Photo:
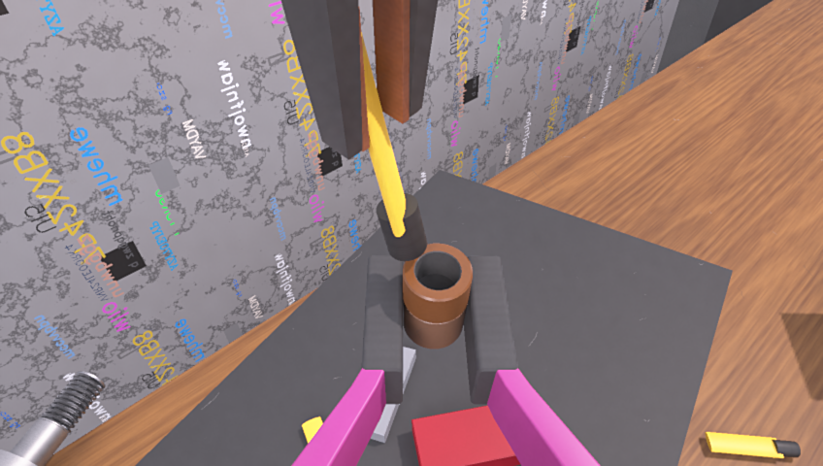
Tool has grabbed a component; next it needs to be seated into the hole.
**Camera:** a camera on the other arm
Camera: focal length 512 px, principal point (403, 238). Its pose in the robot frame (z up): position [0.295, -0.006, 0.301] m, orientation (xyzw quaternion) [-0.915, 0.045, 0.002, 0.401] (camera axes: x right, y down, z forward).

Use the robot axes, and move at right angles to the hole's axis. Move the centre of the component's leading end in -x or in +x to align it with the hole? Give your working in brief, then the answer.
Move right ≈ 6.8 mm, along [0.99, -0.14, -0.05]
Move away from the camera ≈ -4.1 mm, along [0.15, 0.97, 0.17]
x: 6.8 × 0.99 + -4.1 × 0.15 = 6.1 mm
So: +x
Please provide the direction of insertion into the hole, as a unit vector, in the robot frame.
[-0.02, 0.17, -0.98]
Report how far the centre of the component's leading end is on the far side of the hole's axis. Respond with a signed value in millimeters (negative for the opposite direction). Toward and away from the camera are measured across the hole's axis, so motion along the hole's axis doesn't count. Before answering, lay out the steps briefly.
Tip at (408, 247), hole at (437, 270)
Gap along the axis ≈ 2.3 mm
Pushed straight in, it lands at (408, 253)
Its miss has a component of 15.1 px away from the camera
Scale that way ≈ 3.68 px/mm
Offset = 15.1 / 3.68 = 4.1 mm
So: 4.1
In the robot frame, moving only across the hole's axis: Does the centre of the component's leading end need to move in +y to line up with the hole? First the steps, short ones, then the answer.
Move right ≈ 6.8 mm, along [0.99, -0.14, -0.05]
Move away from the camera ≈ -4.1 mm, along [0.15, 0.97, 0.17]
y: 6.8 × -0.14 + -4.1 × 0.97 = -4.9 mm
So: No
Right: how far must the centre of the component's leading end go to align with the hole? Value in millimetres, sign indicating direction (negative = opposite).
6.8
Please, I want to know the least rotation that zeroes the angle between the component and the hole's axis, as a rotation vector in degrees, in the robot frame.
[10, 11, 2]
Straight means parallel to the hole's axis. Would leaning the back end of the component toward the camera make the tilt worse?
No
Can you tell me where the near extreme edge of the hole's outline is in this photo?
(437, 289)
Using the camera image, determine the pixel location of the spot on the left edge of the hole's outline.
(415, 269)
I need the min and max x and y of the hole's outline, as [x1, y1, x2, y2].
[415, 251, 460, 289]
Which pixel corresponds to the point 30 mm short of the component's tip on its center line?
(376, 133)
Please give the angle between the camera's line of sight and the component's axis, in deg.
46°
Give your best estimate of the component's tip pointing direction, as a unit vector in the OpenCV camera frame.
[0.20, 0.71, 0.68]
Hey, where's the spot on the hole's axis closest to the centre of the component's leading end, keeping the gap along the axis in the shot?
(438, 264)
